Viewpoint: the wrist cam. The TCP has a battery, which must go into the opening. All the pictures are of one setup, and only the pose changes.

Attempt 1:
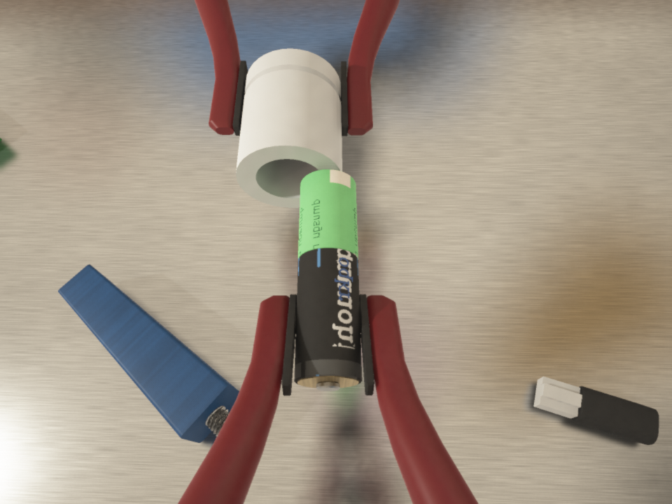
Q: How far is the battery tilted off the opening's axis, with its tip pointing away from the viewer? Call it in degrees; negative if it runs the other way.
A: 0
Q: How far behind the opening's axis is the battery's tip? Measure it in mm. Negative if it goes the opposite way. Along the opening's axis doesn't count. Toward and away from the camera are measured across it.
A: 1.5

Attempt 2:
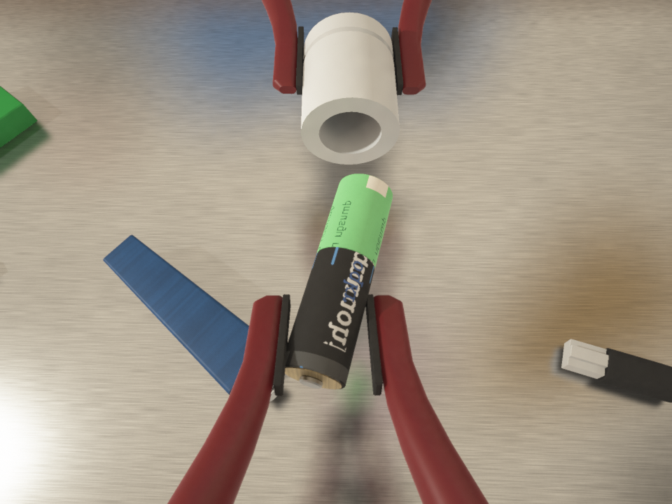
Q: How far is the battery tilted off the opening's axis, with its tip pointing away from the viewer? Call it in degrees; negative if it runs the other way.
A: 3
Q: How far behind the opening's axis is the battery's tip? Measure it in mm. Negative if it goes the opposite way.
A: 2.1

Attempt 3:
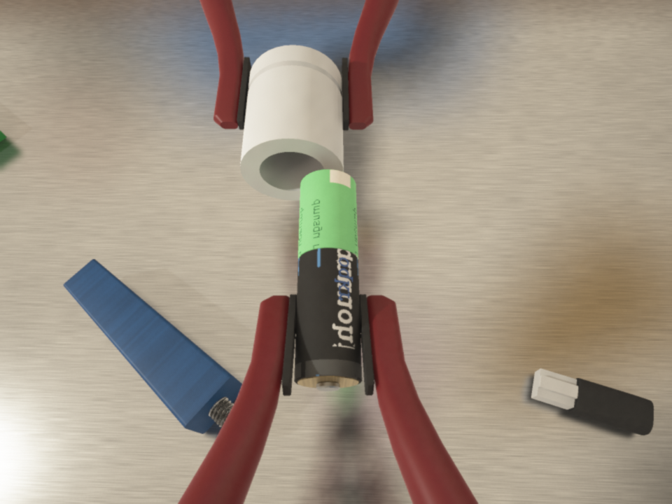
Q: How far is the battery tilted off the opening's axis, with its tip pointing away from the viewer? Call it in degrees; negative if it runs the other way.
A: 0

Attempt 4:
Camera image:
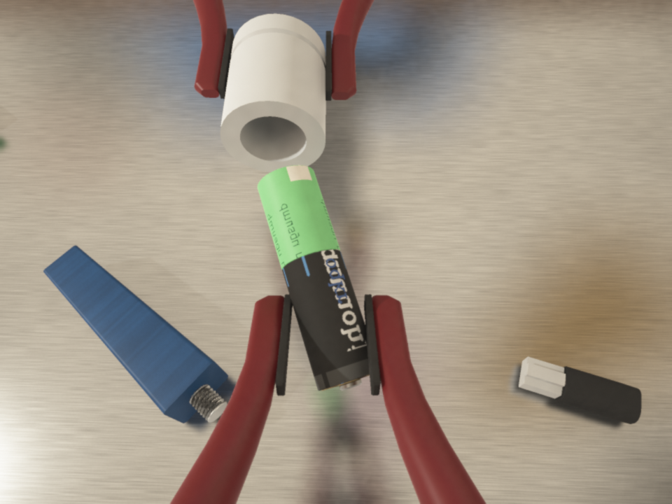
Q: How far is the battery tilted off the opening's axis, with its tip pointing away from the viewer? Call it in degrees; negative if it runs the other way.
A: -10
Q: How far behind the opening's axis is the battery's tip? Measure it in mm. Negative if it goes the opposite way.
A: -0.8
